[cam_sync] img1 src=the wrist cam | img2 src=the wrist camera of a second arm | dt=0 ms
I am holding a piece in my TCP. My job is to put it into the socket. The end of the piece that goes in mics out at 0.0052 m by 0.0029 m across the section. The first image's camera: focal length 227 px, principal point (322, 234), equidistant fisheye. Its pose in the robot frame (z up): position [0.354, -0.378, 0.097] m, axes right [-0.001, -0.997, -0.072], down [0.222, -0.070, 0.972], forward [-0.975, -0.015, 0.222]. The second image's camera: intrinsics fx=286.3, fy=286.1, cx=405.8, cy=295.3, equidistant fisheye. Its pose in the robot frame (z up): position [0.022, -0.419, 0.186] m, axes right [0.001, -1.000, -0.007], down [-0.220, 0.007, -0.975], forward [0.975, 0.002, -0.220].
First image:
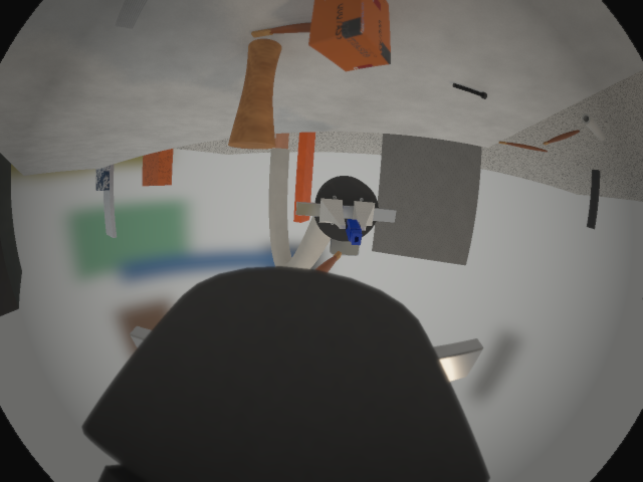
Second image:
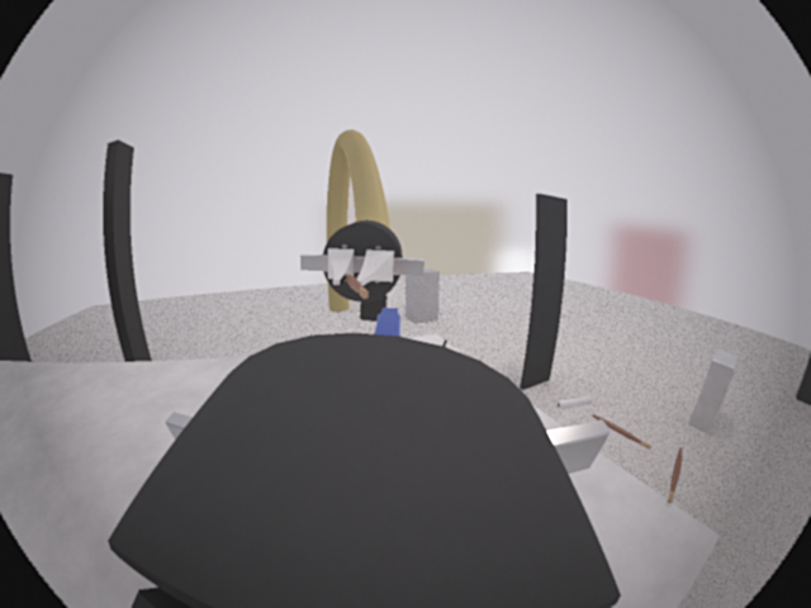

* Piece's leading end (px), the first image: (339, 254)
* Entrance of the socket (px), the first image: (356, 239)
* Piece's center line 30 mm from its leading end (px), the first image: (326, 266)
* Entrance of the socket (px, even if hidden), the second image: (390, 317)
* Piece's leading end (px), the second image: (366, 294)
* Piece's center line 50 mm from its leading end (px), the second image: (352, 281)
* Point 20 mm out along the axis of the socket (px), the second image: (392, 303)
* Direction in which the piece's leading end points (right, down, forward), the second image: [0.35, 0.21, -0.91]
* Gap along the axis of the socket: 2.44 cm
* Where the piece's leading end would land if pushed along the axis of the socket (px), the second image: (359, 310)
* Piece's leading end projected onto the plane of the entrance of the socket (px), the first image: (337, 242)
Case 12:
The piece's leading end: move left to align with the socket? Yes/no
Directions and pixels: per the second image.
No
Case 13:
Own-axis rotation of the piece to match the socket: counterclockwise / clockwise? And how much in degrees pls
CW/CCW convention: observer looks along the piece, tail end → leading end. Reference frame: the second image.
Hard to tell from this view: probably between 8 deg clockwise and 25 deg counterclockwise. A closer look or another angle would help.
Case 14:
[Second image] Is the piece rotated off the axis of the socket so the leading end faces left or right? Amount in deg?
Right, 18 deg
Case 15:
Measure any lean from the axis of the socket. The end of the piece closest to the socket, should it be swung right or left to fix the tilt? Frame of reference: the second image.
It should be swung left.
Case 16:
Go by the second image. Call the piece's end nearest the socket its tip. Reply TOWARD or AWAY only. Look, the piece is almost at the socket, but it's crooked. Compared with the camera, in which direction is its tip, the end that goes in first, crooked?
TOWARD
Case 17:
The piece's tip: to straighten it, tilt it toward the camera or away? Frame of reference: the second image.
Away, by 12°.
